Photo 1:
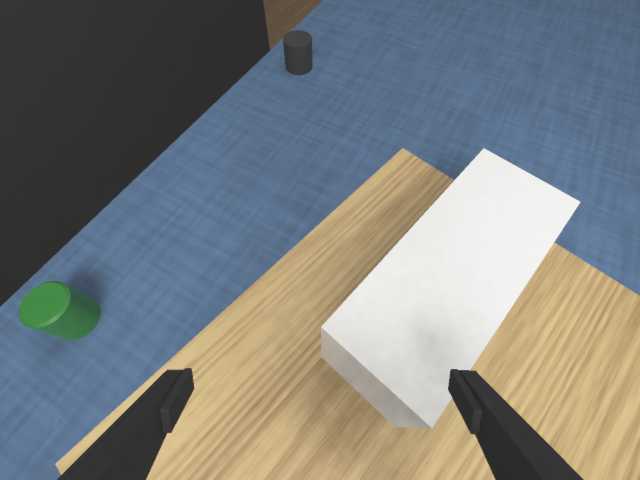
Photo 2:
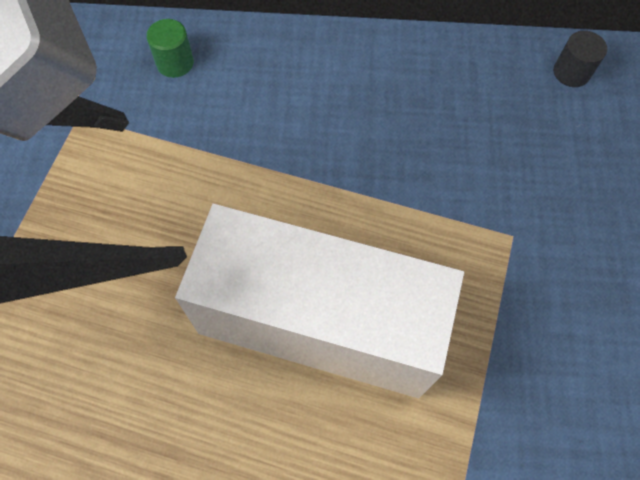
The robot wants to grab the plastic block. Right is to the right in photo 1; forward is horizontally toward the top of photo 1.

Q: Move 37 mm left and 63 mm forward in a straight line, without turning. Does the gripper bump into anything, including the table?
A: No
